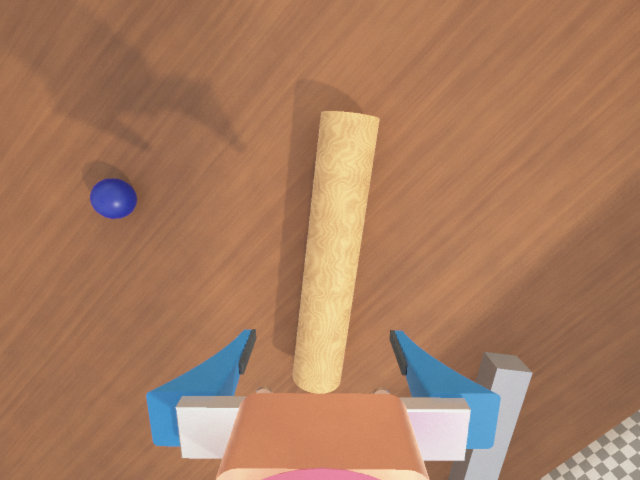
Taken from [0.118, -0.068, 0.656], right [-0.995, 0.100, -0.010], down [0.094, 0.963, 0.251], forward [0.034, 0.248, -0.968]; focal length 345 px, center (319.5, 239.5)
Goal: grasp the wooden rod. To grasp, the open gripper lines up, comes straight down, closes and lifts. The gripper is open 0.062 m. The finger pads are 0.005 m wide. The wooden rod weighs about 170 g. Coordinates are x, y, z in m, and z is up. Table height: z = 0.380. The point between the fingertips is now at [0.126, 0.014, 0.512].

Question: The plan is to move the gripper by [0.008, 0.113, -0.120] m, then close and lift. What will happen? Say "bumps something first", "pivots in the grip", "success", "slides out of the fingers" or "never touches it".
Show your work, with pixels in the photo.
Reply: Open fingertips: [291, 378] and [361, 379]
Their height above the table: 0.011 m
Way in: clear.
Between the pads: nothing. They close 0.004 m to the side of it.
Answer: never touches it

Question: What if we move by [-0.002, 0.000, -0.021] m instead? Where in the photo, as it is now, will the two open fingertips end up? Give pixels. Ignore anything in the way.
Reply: [266, 312] and [385, 313]

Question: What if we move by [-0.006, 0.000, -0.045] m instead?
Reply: [280, 293] and [385, 294]

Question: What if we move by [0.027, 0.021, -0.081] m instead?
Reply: [244, 305] and [331, 305]

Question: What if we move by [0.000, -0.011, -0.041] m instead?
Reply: [266, 279] and [375, 280]
